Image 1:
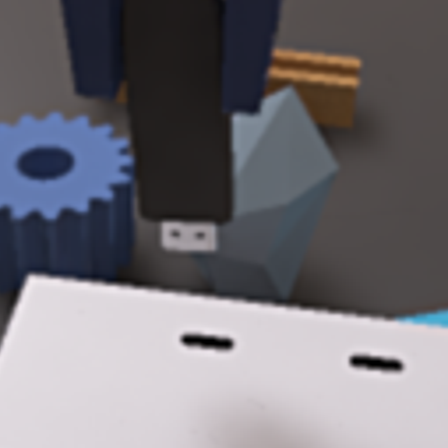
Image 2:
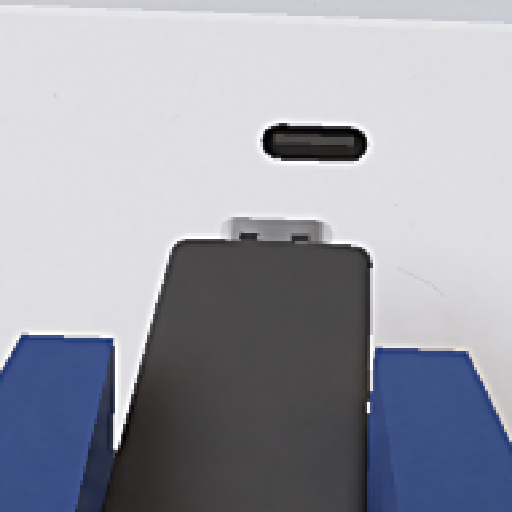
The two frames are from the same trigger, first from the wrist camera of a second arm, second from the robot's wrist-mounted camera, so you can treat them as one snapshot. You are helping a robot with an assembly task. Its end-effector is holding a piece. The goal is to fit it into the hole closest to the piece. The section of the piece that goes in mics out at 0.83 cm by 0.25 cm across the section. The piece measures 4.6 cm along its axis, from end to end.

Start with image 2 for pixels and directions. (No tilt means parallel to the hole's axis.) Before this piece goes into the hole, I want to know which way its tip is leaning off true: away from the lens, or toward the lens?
Toward the lens
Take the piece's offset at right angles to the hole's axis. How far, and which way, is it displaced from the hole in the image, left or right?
3.2 mm left
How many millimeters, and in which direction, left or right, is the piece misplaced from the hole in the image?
3.2 mm, left
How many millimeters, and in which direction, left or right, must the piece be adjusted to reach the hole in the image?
3.2 mm, right
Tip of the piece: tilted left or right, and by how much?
Right by 4°
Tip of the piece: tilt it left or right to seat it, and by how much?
Left by 4°
